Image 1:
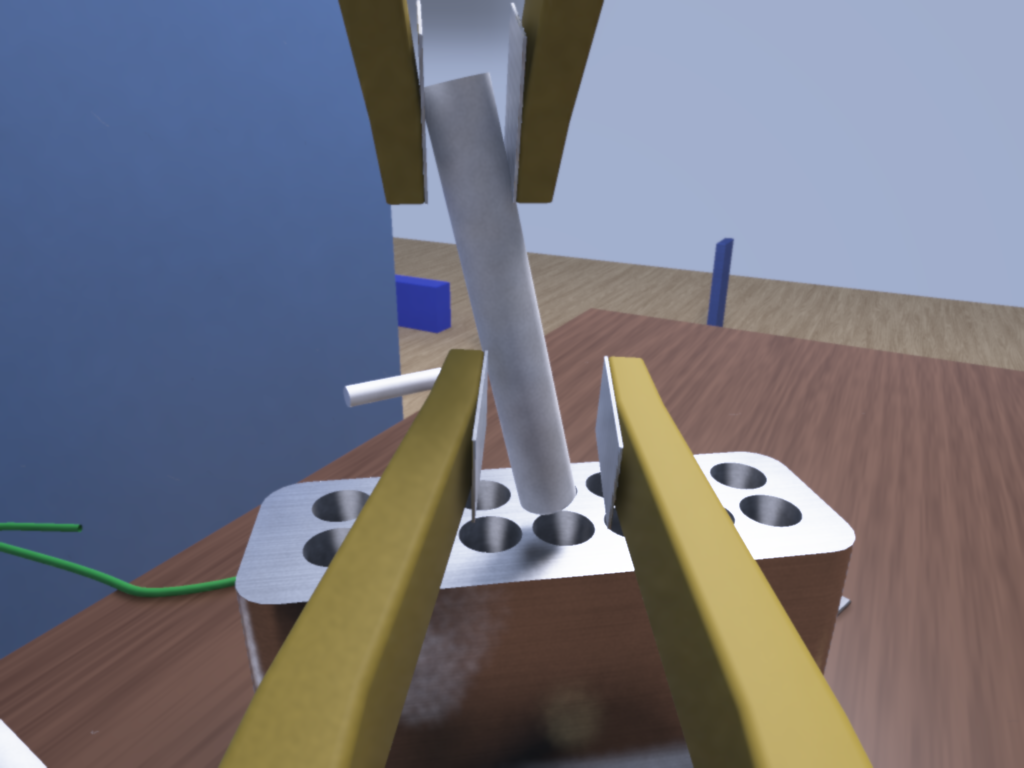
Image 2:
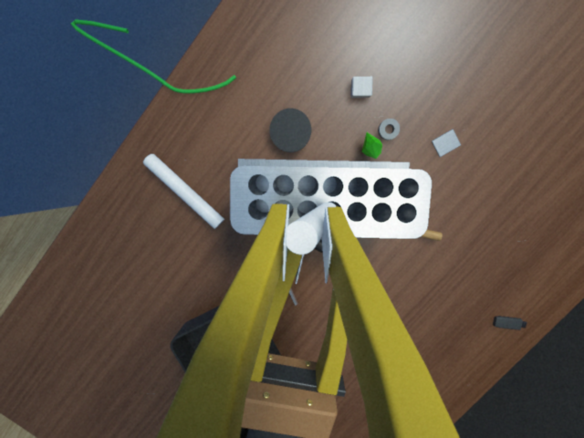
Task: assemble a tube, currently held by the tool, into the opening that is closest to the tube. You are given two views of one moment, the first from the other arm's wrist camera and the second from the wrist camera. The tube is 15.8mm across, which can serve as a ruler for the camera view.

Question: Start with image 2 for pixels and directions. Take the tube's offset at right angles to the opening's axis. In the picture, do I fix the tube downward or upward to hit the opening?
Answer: Fix it downward in the picture.

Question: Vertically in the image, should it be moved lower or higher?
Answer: Lower

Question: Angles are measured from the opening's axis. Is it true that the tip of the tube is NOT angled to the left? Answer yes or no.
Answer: yes

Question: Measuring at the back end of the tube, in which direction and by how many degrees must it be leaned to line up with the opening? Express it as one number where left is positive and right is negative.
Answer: -12°

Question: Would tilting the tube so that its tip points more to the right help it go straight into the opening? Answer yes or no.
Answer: no

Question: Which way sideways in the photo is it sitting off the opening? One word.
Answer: left

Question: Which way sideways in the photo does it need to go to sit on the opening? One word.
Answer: right

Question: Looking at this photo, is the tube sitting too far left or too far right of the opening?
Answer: It's sitting too far left.
